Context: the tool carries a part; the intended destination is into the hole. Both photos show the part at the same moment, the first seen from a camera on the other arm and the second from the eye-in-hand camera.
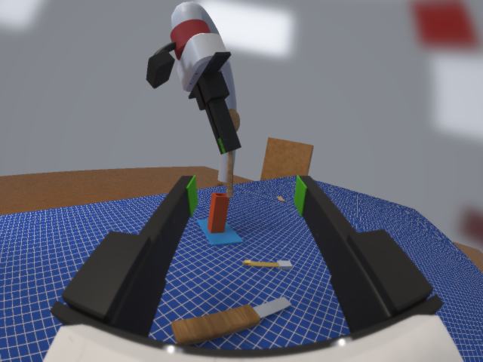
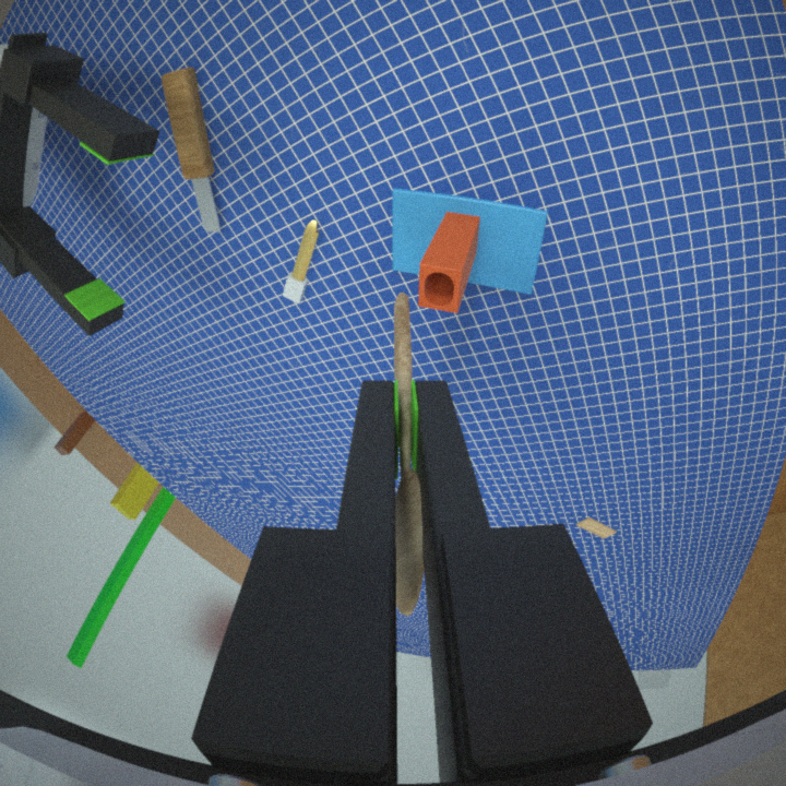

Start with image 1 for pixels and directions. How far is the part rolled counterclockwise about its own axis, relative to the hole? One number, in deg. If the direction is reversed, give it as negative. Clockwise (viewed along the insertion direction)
-14

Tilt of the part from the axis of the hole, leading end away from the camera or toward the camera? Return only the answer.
Toward

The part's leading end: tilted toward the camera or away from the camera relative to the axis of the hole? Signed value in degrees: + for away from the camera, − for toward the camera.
-15

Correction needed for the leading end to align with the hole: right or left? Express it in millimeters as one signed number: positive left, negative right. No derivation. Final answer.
13.5

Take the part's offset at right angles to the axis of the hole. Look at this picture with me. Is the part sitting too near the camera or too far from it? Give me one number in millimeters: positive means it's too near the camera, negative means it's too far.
+11.9 mm

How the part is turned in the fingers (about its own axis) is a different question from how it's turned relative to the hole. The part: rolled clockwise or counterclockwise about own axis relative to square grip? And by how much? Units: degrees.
Clockwise, 14°

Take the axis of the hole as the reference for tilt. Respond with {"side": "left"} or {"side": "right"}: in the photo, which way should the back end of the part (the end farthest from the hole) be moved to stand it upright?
{"side": "right"}

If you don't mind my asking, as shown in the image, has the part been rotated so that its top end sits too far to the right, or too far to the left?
Its top end sits 8° too far to the left.
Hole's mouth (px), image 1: (220, 194)
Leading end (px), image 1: (229, 198)
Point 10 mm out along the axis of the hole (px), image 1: (221, 188)
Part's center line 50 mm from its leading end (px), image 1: (230, 163)
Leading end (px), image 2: (401, 297)
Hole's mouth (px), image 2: (439, 289)
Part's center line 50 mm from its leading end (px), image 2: (403, 373)
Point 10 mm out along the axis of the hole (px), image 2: (433, 301)
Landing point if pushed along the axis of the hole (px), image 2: (401, 296)
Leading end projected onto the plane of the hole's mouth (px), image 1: (229, 198)

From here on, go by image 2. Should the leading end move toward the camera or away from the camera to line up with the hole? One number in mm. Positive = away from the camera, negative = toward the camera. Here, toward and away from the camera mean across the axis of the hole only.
-12.0

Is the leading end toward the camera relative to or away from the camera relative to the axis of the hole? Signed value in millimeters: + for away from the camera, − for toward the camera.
12.0
